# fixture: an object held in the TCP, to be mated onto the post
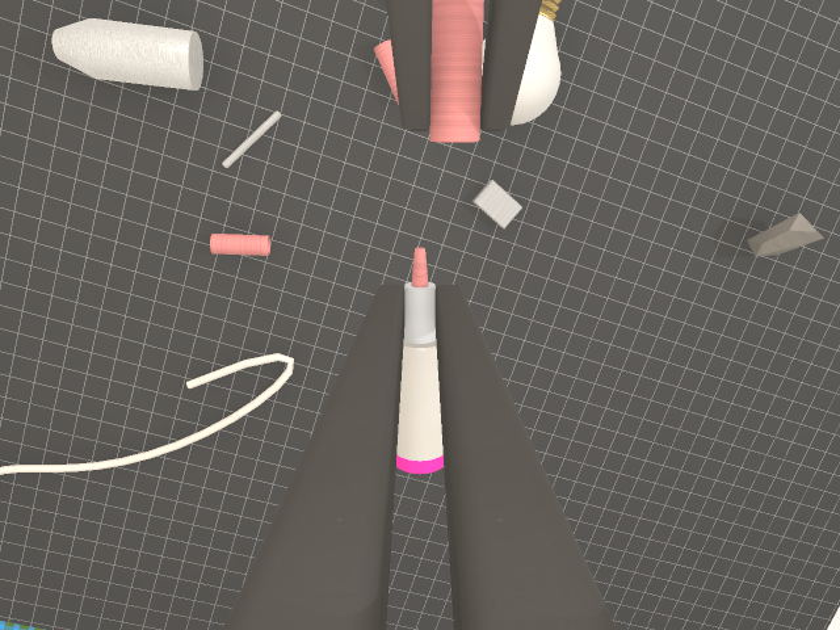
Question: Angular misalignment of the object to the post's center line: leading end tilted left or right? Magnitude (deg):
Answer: 0 deg
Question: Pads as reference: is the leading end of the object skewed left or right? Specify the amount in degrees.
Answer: 0 deg
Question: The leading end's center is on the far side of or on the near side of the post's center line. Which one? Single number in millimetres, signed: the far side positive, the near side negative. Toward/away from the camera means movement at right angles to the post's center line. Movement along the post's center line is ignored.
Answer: +4.5
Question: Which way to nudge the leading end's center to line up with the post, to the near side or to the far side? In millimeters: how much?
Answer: Near side, 4.5 mm
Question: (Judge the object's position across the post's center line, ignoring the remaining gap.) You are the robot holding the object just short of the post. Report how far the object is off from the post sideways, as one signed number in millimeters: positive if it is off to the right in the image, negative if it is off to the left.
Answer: +8.5 mm
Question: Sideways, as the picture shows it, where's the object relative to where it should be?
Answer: Too far right
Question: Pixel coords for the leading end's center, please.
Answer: (454, 141)
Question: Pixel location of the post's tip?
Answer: (419, 248)
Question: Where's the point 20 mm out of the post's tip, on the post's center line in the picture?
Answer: (419, 168)
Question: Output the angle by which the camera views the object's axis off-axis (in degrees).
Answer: 88 deg
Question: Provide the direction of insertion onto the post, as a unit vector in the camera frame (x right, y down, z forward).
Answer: [0.00, 0.95, 0.32]
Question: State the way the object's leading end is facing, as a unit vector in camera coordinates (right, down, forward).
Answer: [0.00, 0.95, 0.32]
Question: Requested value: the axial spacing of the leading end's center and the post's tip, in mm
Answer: 26.3 mm
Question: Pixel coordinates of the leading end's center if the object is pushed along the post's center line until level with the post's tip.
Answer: (452, 245)
